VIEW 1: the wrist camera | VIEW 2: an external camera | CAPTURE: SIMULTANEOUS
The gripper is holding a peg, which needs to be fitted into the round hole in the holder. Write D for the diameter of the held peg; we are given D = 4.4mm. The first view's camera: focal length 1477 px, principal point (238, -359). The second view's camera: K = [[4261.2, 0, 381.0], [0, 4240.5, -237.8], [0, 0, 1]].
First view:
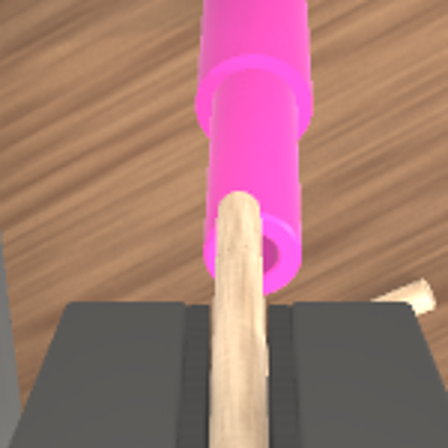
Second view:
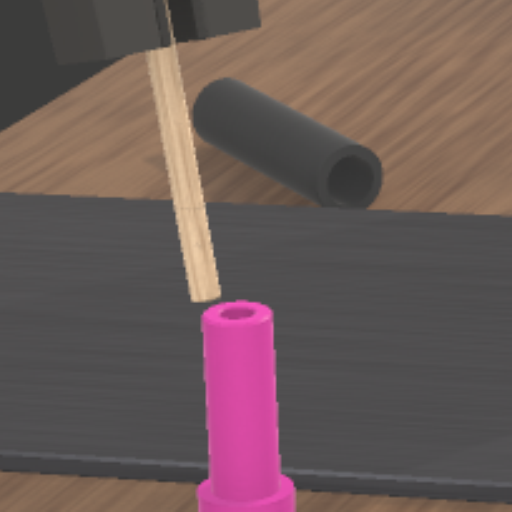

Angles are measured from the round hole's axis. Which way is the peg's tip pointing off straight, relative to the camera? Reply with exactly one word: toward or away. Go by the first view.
away
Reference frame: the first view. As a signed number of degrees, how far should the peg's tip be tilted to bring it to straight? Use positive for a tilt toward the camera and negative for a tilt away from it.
+16°
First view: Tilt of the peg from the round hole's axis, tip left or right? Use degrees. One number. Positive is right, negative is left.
-1
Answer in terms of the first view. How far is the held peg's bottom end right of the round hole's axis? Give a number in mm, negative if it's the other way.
-1.5
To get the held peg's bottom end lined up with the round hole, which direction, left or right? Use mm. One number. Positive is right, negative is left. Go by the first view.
1.5
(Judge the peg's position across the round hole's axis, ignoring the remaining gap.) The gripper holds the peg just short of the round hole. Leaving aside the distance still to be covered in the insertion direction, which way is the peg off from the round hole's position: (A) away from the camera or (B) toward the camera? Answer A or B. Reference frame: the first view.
B
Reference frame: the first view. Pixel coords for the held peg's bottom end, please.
(238, 211)
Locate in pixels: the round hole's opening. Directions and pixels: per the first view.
(252, 256)
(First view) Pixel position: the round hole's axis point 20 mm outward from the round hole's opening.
(251, 402)
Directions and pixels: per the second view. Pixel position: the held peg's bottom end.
(206, 300)
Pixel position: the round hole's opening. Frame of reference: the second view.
(237, 312)
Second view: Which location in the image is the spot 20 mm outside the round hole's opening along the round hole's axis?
(230, 183)
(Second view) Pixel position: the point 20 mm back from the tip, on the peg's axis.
(182, 167)
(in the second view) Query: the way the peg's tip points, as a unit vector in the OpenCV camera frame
[0.18, 0.98, -0.02]
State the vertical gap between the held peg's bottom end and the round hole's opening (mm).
0.7
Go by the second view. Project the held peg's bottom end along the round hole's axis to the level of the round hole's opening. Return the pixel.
(206, 304)
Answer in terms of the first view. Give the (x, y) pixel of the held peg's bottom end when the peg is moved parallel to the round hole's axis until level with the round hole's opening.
(239, 207)
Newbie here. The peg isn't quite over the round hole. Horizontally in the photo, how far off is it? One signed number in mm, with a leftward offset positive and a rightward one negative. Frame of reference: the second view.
+4.4 mm
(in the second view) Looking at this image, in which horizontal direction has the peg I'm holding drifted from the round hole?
To the left.
